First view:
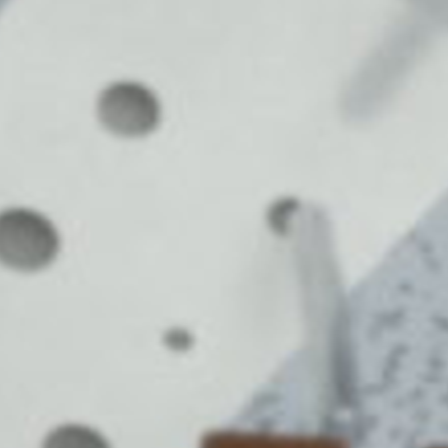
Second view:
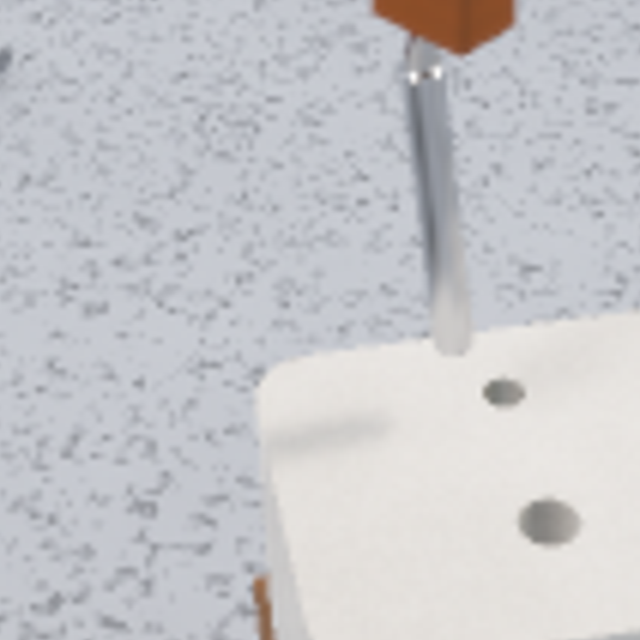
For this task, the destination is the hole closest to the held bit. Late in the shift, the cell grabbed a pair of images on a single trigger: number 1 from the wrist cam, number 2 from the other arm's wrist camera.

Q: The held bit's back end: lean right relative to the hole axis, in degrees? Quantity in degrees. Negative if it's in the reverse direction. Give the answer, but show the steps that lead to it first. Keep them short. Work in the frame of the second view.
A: Leading end at (454, 347)
30 mm back along its center line: (420, 60)
If it were straight, that would be at (458, 79)
The difference has a component of 39.3 px left
At about 11.96 px/mm, that's 39.3 / 11.96 = 3.3 mm
Its back end leans asin(3.3 / 30) = 6° that way, so its leading end points right
Final answer: -6
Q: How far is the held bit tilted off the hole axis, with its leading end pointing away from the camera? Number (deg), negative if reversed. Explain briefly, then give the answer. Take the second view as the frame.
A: If it were straight, the held bit would be seen about 48° from end-on
It's seen about 55° from end-on
Its back end leans 55 - 48 = 7° away from the camera, so its leading end points towards the camera
Final answer: -7
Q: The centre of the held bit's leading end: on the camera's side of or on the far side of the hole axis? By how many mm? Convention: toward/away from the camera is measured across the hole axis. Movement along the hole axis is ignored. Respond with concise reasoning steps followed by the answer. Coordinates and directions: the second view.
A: The second view: leading end at (454, 347), hole at (503, 393)
The first view: leading end at (309, 219), hole at (288, 217)
Let g be the gap along the axis, d the offset away from the second view's camera, and s the offset to the right in the second view
s ≈ -4.8 mm
In the second view it looks 4.0 mm out along the axis: 0.73 g + 0.68 d + 0.01 s = 4.0
In the first view it looks 1.8 mm across the axis (right is positive): 0.72 d - 0.69 s = 1.8
Solving: g = 7.5 mm, d = -2.1 mm
Final answer: 2.1 mm to the camera's side
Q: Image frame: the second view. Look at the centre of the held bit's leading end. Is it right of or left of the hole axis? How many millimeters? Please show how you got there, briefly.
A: Leading end at (454, 347), hole at (503, 393)
Gap along the axis ≈ 7.5 mm
Pushed straight in, it lands at (453, 405)
Its miss has a component of 50.0 px left
Scale that way ≈ 10.47 px/mm
Offset = 50.0 / 10.47 = 4.8 mm
Final answer: 4.8 mm left
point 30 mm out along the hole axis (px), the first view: (258, 420)
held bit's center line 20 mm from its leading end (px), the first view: (331, 358)
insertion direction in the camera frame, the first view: [0.08, -0.55, 0.83]
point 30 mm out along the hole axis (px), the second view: (513, 138)
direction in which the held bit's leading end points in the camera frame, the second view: [0.12, 0.74, 0.67]
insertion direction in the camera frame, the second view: [0.02, 0.66, 0.75]
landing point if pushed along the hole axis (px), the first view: (315, 174)
